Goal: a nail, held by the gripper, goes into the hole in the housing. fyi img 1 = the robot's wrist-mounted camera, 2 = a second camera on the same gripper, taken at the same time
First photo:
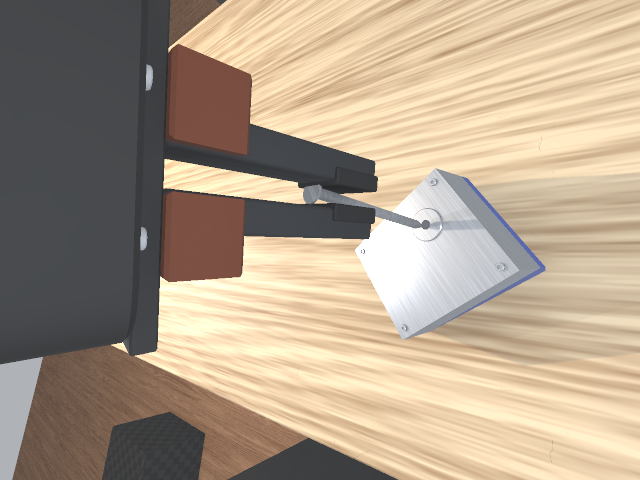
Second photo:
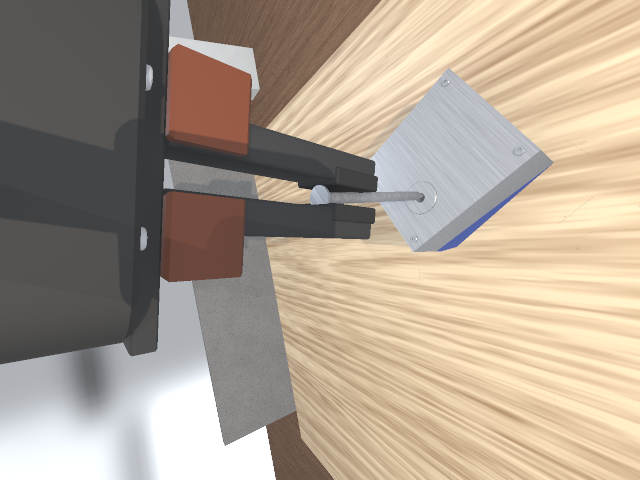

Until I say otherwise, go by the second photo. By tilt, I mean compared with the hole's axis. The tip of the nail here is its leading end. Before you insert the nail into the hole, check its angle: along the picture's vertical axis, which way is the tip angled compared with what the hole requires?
Up

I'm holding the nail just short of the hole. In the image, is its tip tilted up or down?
Up

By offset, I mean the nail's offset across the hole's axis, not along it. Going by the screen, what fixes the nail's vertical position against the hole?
Bring it lower

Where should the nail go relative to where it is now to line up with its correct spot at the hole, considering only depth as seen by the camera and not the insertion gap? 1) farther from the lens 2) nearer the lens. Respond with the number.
1
